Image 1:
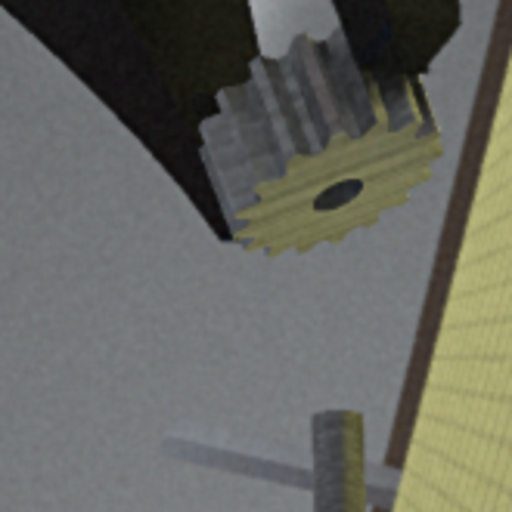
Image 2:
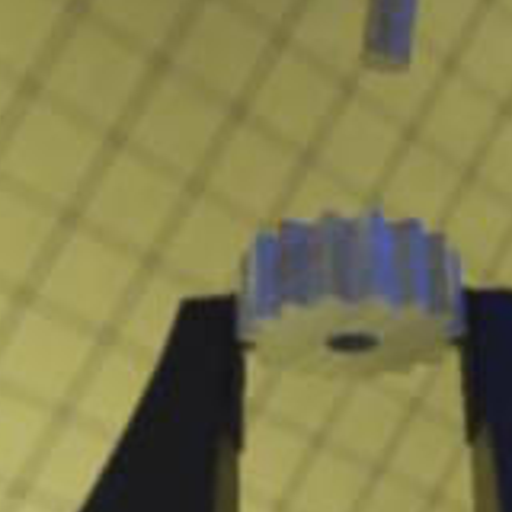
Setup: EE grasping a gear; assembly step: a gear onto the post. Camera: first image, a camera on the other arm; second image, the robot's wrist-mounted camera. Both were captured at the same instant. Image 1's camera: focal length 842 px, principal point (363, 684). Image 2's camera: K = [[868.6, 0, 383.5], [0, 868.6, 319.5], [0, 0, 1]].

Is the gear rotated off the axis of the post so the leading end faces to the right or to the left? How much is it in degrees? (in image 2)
Left, 8 degrees

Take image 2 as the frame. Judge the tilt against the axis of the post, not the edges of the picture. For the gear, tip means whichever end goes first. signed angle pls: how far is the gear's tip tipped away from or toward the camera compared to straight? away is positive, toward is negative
+19°

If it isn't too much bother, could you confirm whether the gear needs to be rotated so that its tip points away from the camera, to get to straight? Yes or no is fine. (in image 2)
No
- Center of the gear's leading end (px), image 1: (337, 195)
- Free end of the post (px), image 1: (337, 417)
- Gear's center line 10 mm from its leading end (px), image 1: (306, 113)
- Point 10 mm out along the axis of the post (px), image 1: (335, 335)
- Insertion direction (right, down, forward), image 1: [0.02, 1.00, 0.04]
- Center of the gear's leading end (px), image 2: (350, 265)
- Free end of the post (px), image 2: (384, 63)
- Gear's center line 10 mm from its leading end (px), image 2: (352, 339)
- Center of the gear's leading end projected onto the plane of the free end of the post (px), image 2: (374, 62)
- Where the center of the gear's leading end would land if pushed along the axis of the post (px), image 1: (343, 414)
